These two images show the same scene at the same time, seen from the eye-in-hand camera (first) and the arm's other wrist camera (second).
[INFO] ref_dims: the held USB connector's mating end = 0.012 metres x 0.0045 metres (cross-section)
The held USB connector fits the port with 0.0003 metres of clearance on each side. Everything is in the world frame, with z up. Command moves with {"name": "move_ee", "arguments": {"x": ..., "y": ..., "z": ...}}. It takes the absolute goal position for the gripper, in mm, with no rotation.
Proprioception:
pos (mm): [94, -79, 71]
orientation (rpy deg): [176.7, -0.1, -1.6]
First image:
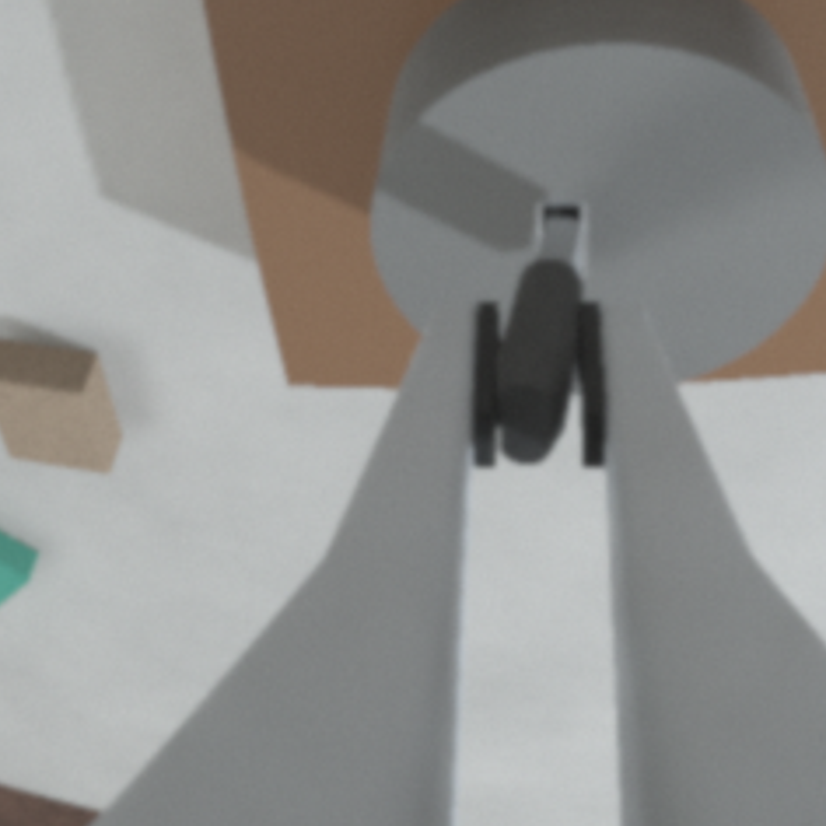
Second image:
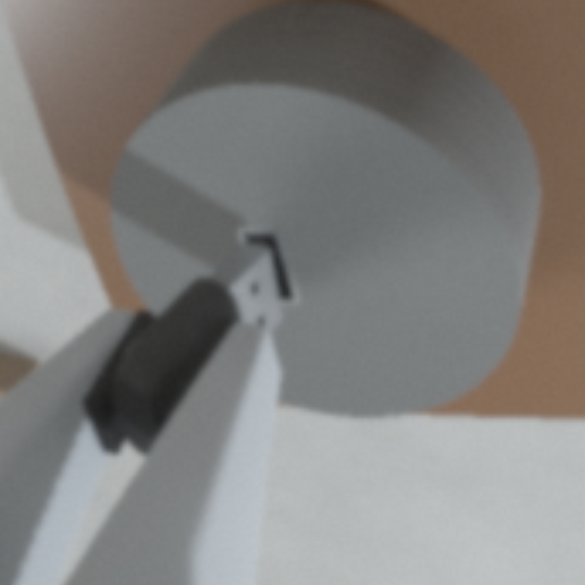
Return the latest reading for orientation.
[176.7, -0.1, -1.6]
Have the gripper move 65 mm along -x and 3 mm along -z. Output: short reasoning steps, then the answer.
Now at [94, -79, 71]
Move by [-65, 0, -3]
x: 94 - 65 = 29
y: -79 + 0 = -79
z: 71 - 3 = 68
Answer: {"name": "move_ee", "arguments": {"x": 29, "y": -79, "z": 68}}
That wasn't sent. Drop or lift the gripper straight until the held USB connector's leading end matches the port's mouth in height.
{"name": "move_ee", "arguments": {"x": 94, "y": -79, "z": 68}}
